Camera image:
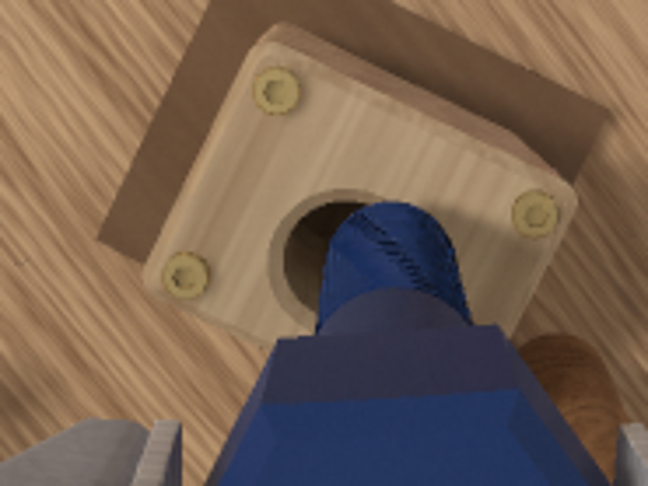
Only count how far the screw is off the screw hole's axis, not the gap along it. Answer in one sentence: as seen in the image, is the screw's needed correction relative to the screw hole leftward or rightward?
Its needed correction is leftward.
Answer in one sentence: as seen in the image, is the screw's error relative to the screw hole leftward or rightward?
Its error is rightward.
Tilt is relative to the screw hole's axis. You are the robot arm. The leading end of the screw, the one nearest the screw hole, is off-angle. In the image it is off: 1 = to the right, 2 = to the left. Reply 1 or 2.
1
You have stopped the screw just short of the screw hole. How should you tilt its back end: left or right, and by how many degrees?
Right, 2.5°
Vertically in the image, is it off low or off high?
High
